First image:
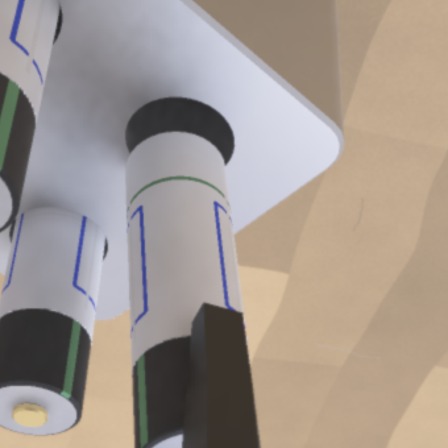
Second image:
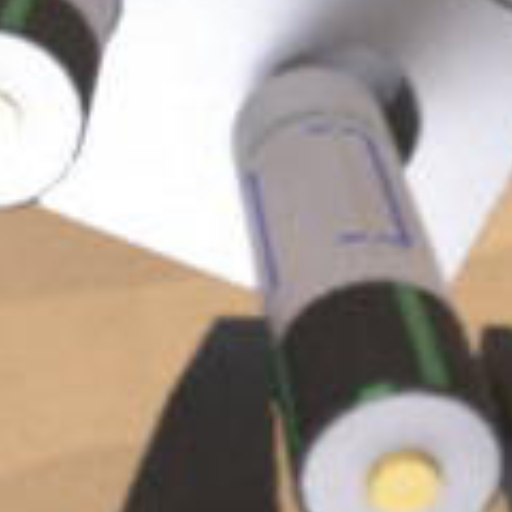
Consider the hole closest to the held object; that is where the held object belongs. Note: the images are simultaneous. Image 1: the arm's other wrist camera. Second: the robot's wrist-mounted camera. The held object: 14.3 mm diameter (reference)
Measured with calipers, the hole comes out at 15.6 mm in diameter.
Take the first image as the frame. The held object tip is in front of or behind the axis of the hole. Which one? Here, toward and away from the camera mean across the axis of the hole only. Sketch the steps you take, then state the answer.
The first image: leading end at (175, 171), hole at (180, 141)
The second image: leading end at (306, 138), hole at (337, 124)
Let g be the gap along the axis, d the offset away from the first image's camera, and s the offset to the right in the first image
s ≈ -0.3 mm
In the first image it looks 4.1 mm out along the axis: 0.66 g + 0.75 d = 4.1
In the second image it looks -3.0 mm across the axis (right is positive): -1.0 d + 0.03 s = -3.0
Solving: g = 2.8 mm, d = 3.0 mm
Answer: behind
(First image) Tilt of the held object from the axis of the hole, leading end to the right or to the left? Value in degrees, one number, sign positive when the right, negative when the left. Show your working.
Leading end at (175, 171)
30 mm back along its center line: (188, 329)
If it were straight, that would be at (161, 338)
The difference has a component of 25.7 px to the right
At about 8.01 px/mm, that's 25.7 / 8.01 = 3.2 mm
Its tail end leans asin(3.2 / 30) = 6° that way, so its leading end points to the left
Answer: -6
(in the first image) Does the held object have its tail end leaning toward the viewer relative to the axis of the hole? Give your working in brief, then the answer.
Leading end at (175, 171)
30 mm back along its center line: (188, 329)
If it were straight, that would be at (161, 338)
The difference has a component of 9.1 px toward the viewer
At about 4.83 px/mm, that's 9.1 / 4.83 = 1.9 mm
Its tail end leans asin(1.9 / 30) = 4° that way, so its leading end points away from the viewer
Answer: yes
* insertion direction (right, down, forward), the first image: [0.00, -0.84, 0.55]
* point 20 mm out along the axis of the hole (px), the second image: (353, 209)
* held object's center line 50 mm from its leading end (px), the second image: (402, 477)
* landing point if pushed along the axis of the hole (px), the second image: (305, 128)
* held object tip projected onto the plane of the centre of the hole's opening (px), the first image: (176, 157)
